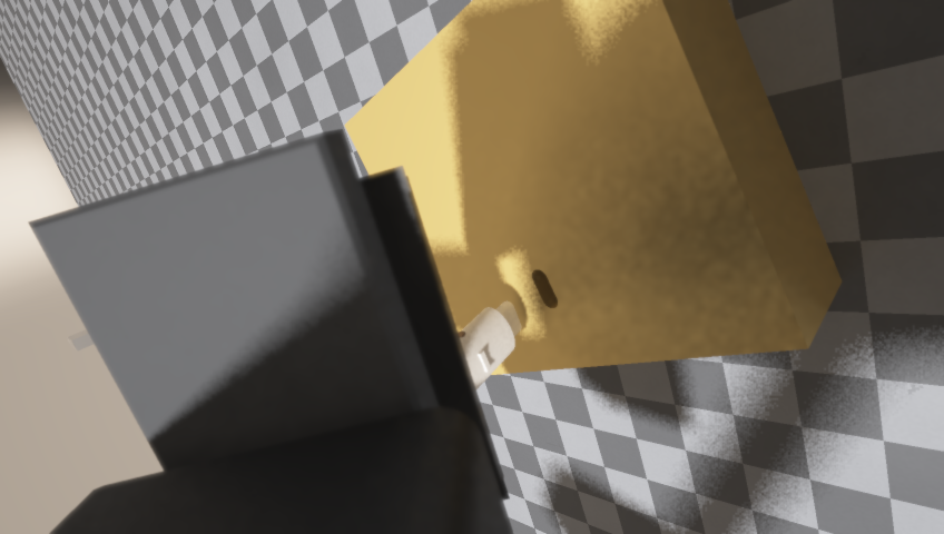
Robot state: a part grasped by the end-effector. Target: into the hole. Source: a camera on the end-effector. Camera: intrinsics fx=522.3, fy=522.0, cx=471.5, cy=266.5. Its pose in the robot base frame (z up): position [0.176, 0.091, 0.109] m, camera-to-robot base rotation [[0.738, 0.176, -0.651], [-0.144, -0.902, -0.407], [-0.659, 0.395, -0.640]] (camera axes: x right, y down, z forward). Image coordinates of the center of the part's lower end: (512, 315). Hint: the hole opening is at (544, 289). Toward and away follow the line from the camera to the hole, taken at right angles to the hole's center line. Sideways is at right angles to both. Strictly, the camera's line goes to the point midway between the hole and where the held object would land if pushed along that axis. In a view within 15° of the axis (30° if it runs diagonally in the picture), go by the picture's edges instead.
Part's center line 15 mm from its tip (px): (470, 358)
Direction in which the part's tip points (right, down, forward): [0.60, -0.50, 0.62]
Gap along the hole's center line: 2.6 mm
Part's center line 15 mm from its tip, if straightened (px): (466, 350)
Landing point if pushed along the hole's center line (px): (520, 310)
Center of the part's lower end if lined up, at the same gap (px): (537, 294)
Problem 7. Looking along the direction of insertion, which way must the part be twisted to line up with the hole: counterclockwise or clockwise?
counterclockwise
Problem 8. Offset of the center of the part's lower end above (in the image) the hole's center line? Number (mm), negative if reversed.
-0.4
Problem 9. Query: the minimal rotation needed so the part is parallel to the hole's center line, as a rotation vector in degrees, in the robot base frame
[-6, -3, 0]
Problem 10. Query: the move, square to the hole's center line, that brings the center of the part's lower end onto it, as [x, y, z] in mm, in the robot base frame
[7.2, 6.8, 0.0]
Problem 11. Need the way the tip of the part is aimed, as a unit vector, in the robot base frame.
[-0.05, 0.11, -0.99]
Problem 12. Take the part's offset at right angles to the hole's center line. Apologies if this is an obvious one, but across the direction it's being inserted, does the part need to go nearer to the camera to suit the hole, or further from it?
nearer
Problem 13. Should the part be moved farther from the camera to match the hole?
No
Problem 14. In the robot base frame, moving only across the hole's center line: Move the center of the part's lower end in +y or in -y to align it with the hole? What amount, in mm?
+y, 6.8 mm
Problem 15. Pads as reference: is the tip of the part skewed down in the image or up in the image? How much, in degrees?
Up, 7°
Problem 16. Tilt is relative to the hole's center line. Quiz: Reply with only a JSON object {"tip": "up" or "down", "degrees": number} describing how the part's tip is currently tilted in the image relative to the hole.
{"tip": "up", "degrees": 7}
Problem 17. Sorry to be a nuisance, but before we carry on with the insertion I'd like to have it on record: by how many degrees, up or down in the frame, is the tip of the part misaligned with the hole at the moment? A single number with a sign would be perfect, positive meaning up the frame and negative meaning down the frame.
+7°
